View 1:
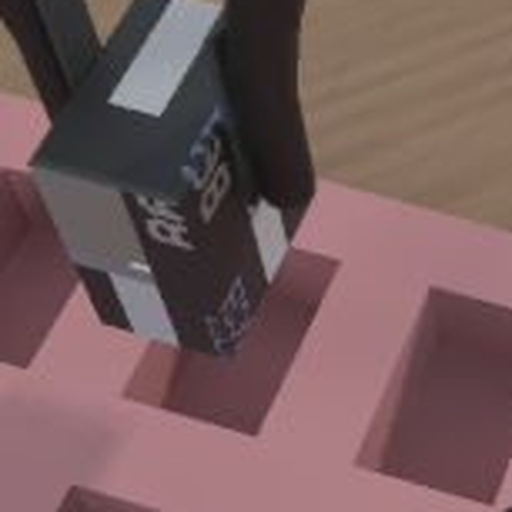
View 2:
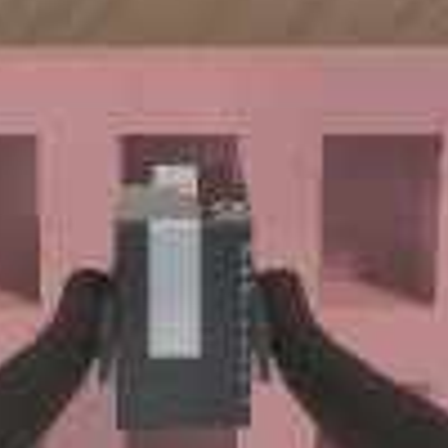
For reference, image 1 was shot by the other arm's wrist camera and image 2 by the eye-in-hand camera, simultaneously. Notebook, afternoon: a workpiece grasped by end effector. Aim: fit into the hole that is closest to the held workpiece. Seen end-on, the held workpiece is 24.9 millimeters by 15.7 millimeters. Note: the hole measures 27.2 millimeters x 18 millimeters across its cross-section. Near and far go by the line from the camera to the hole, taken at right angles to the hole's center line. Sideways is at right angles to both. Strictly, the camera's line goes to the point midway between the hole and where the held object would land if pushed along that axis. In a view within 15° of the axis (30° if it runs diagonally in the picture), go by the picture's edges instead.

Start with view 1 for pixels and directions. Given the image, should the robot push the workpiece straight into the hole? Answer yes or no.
Yes. It's lined up and straight, so guide it straight in.
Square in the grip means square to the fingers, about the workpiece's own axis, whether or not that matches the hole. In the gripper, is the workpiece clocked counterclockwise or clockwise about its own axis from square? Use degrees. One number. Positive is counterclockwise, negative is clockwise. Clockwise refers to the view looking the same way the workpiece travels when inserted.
0.0
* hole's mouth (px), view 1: (234, 326)
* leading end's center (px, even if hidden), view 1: (213, 258)
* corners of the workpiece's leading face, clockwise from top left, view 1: (199, 165), (310, 196), (228, 357), (109, 323)
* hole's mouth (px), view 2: (179, 222)
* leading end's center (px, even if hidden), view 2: (182, 253)
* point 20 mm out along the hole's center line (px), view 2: (179, 258)
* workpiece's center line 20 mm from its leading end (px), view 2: (183, 297)
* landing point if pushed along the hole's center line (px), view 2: (182, 224)
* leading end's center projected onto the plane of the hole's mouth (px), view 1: (236, 329)
